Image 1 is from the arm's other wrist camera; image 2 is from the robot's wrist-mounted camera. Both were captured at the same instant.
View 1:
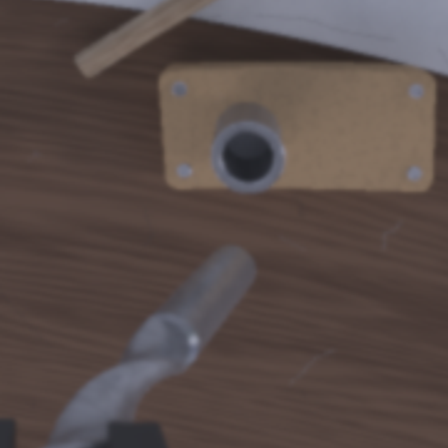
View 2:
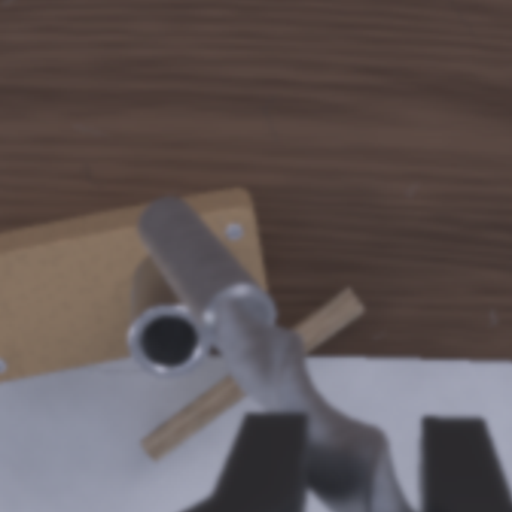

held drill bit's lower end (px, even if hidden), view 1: (232, 267)
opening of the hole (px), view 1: (248, 158)
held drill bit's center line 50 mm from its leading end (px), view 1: (169, 340)
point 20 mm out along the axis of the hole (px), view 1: (248, 177)
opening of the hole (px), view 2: (169, 343)
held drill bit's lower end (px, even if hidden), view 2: (165, 223)
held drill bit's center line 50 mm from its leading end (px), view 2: (238, 318)
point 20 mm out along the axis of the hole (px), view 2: (170, 386)
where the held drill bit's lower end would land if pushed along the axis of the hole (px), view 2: (165, 221)
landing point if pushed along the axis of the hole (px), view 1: (233, 266)

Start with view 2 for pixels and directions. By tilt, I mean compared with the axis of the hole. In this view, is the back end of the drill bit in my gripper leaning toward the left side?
No

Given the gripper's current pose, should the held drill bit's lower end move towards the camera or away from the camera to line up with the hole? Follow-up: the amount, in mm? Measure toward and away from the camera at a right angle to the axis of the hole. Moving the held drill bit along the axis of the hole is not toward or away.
away, 28.0 mm

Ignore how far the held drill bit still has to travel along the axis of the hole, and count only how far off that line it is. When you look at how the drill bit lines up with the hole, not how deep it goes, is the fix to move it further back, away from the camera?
Yes

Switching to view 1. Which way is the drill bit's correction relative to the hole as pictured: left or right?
Right

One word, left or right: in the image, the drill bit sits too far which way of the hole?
left

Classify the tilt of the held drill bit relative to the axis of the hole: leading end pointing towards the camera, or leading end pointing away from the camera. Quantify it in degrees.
away, 1 degree
